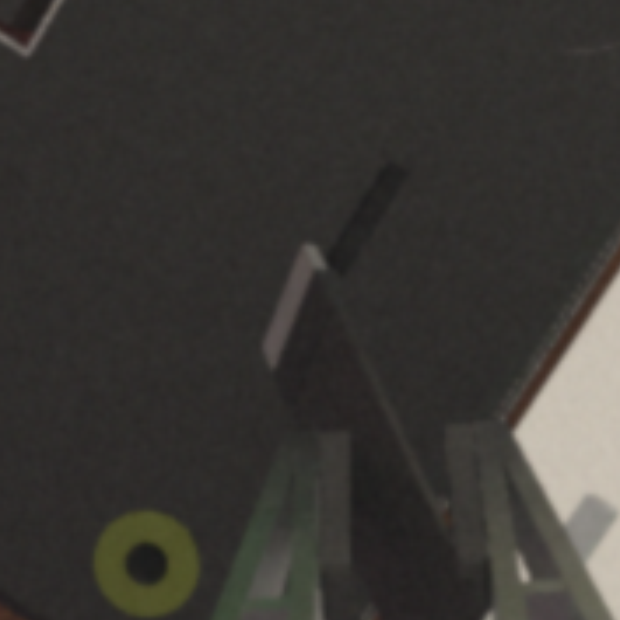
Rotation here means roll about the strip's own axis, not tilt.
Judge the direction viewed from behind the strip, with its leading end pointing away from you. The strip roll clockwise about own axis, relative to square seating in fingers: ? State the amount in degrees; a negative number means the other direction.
25
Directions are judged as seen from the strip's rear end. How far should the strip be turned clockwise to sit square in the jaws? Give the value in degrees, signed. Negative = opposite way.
-25
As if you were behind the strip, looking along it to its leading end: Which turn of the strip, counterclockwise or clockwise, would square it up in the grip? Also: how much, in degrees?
25 degrees counterclockwise
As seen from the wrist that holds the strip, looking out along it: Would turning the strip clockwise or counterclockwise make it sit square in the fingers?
Counterclockwise
